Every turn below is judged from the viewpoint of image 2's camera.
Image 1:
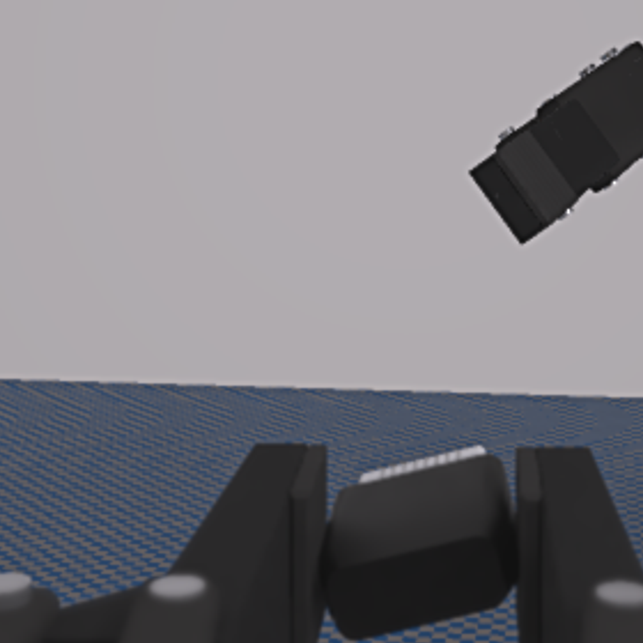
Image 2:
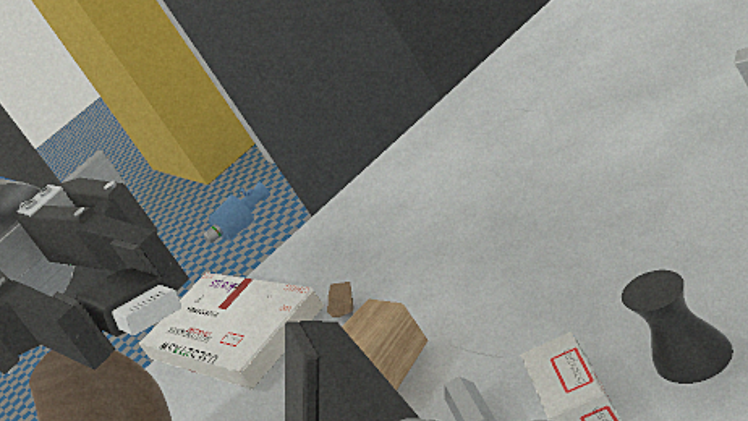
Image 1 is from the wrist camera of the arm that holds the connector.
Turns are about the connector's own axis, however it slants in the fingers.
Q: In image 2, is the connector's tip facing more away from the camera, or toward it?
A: Toward
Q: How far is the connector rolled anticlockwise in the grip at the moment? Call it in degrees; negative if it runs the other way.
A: -14
